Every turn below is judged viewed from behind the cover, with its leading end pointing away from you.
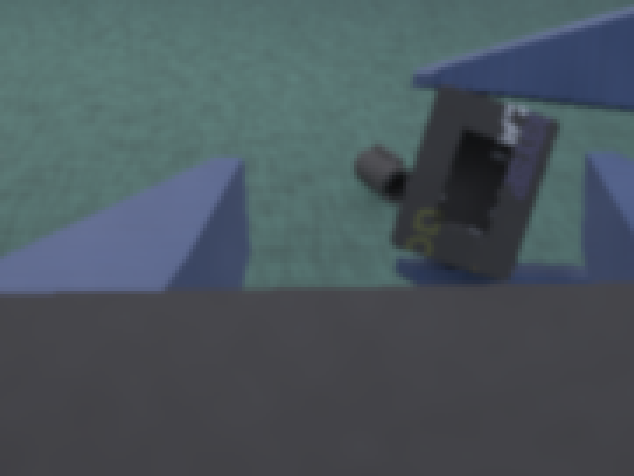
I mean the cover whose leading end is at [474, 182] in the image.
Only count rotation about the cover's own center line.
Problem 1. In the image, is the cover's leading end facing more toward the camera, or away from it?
toward
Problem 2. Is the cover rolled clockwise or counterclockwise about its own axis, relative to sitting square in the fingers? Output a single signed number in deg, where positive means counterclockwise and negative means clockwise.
12.4
